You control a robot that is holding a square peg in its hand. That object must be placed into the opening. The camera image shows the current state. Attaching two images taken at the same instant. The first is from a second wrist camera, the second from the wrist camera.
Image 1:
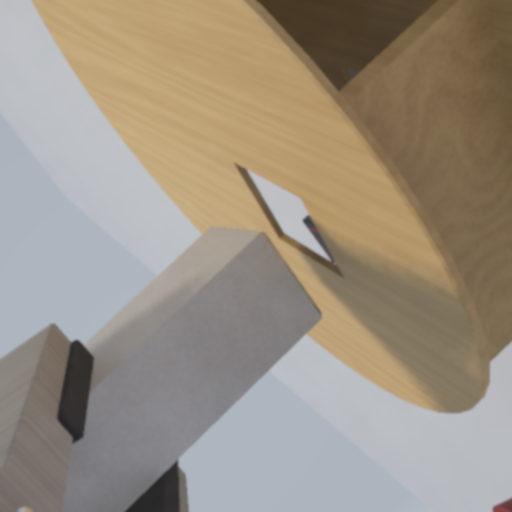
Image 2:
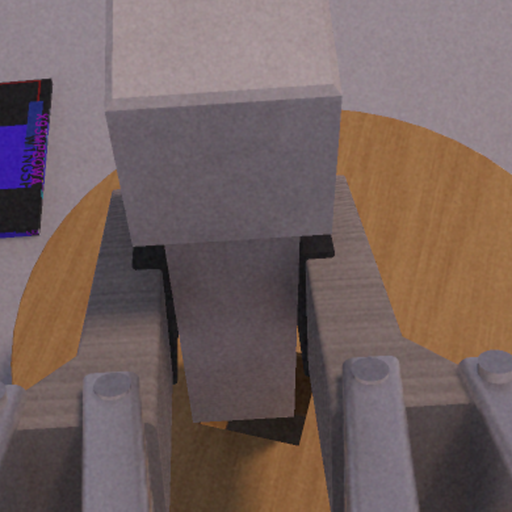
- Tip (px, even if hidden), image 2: (240, 374)
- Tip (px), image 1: (268, 267)
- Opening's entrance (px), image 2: (260, 389)
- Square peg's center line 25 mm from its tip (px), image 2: (236, 316)
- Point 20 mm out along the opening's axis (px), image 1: (206, 296)
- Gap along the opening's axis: 8 mm
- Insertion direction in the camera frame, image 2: [0.09, 0.65, 0.75]
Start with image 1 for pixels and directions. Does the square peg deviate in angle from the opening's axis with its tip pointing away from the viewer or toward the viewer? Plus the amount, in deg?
6.1° away
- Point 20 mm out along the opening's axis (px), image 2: (255, 337)
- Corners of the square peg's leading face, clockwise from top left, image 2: (193, 336), (282, 330), (289, 414), (197, 420)
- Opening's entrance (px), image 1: (288, 220)
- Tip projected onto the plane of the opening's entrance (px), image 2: (243, 395)
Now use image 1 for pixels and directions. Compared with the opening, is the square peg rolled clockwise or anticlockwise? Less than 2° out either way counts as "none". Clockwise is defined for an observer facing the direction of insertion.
Anticlockwise
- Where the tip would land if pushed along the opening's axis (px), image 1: (302, 236)
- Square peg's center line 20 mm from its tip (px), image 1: (188, 343)
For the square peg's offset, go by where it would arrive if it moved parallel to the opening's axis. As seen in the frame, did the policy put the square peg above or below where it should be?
Below
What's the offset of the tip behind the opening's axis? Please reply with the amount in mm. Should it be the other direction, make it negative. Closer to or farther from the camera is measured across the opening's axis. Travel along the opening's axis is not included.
0
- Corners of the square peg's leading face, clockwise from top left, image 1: (218, 226), (264, 231), (321, 311), (271, 298)
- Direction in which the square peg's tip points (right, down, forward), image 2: [0.06, 0.57, 0.82]
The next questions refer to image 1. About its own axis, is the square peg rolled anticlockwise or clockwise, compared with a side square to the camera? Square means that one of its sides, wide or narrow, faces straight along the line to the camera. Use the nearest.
Clockwise
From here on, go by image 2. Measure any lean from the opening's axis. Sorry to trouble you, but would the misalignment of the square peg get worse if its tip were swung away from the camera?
Yes
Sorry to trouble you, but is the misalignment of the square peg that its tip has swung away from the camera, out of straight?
Yes
